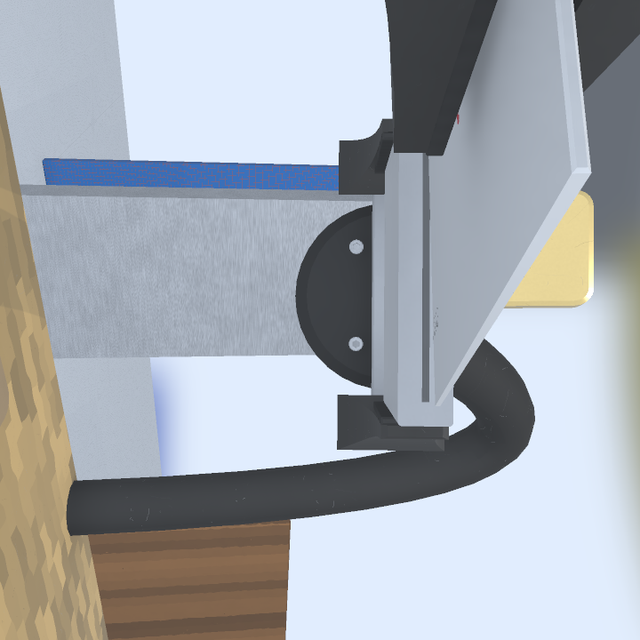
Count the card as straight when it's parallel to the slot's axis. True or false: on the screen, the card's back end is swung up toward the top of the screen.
True
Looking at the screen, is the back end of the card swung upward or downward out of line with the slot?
upward
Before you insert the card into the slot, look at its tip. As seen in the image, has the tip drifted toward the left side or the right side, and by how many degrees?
The right side, 4 degrees
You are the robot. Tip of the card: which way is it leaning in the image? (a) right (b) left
a
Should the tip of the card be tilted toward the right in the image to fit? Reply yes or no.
no
